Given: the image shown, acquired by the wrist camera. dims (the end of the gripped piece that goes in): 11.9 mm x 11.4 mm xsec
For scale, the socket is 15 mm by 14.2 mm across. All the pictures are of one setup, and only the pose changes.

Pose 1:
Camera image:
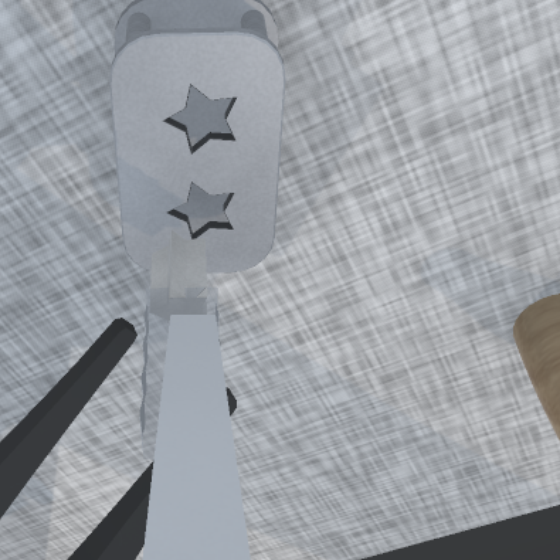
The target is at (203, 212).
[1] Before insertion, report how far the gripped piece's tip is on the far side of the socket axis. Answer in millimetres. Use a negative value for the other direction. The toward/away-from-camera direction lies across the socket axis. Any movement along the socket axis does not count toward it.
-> 3.1

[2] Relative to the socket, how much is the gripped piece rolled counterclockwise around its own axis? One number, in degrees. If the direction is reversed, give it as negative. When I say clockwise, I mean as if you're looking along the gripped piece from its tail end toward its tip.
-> 0.0

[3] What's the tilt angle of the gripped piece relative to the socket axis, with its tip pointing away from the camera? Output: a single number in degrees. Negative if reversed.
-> 3.2

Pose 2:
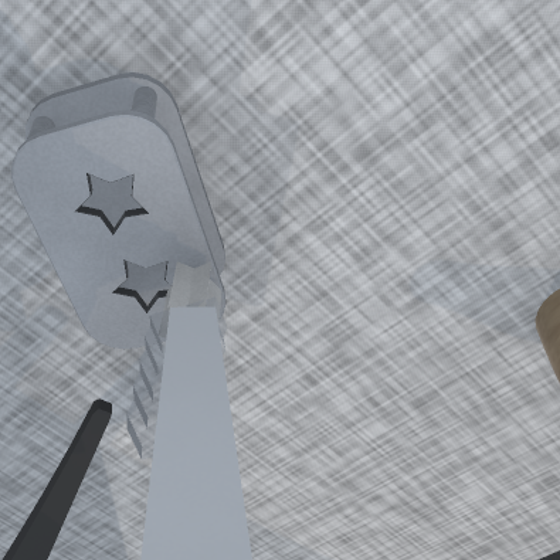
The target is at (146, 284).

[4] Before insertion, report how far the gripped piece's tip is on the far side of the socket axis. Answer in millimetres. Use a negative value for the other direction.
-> -3.4

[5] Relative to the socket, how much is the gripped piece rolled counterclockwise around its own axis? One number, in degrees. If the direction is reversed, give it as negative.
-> 2.7

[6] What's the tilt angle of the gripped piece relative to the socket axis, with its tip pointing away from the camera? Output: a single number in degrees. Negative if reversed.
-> 9.4

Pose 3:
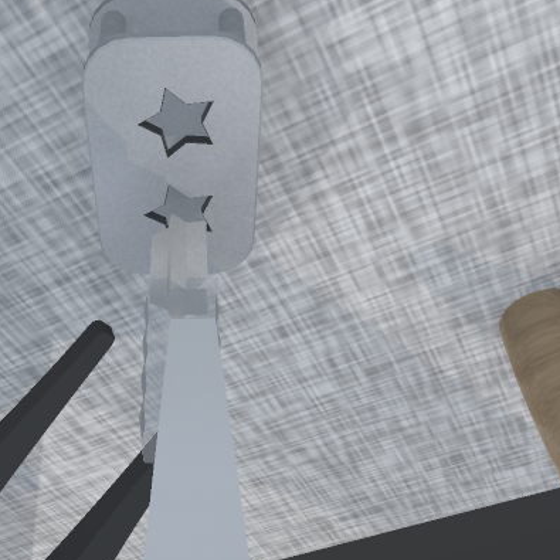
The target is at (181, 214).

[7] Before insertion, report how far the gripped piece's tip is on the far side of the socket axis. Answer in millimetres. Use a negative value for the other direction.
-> 0.0

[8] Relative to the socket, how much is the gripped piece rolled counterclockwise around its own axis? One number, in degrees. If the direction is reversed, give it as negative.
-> 0.0

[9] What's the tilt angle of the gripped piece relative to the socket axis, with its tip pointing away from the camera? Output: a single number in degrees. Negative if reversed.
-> 0.0

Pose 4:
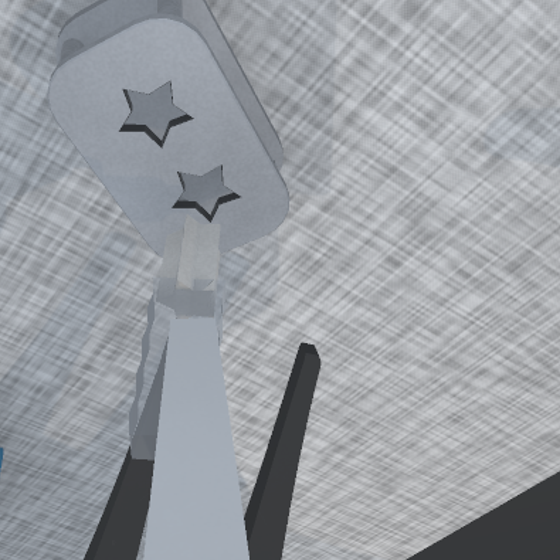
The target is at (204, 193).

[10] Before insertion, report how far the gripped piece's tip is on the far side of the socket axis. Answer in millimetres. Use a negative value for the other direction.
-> 1.9

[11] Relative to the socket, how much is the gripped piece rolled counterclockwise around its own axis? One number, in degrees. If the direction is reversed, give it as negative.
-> -27.5

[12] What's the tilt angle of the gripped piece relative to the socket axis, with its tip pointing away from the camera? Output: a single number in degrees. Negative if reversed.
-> 0.7

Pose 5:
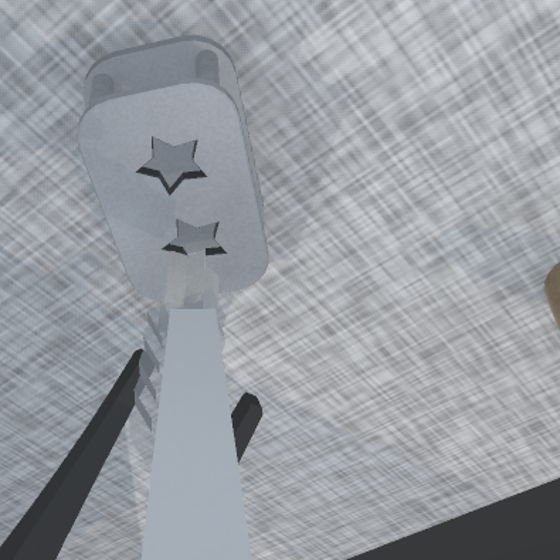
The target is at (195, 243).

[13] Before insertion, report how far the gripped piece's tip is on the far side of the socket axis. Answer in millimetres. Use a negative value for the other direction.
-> -4.7

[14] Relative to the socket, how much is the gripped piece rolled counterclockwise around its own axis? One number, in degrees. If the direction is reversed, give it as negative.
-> 11.1

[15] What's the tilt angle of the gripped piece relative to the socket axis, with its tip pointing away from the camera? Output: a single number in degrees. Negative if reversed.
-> 11.2

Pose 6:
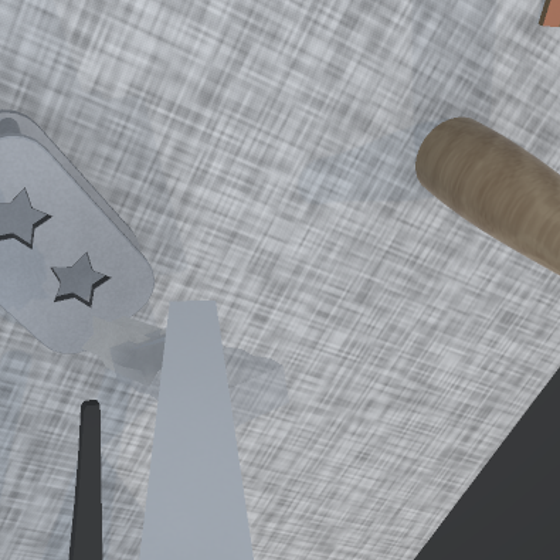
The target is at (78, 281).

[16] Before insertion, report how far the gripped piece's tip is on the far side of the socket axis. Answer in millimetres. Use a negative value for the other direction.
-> -0.8

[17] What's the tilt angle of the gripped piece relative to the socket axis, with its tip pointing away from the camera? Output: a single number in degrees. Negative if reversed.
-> 13.7

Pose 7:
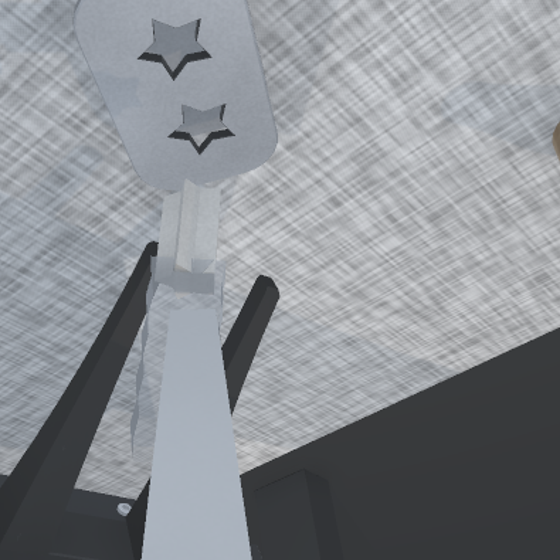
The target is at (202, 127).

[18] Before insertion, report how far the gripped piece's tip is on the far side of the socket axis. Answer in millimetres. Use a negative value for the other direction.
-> -7.1

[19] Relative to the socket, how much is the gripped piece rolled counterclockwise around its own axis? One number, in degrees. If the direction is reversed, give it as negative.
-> -14.7

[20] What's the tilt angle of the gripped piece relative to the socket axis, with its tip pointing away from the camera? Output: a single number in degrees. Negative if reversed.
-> -3.4

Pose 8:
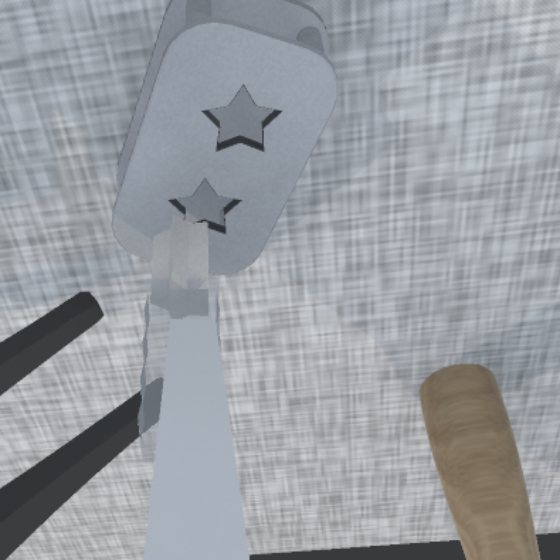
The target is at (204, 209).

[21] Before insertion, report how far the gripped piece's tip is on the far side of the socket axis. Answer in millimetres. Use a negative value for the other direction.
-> 1.8

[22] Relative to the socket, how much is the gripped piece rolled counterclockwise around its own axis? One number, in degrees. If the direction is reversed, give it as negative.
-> 18.9

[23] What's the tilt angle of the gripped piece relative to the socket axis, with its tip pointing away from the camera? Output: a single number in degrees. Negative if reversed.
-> 0.0
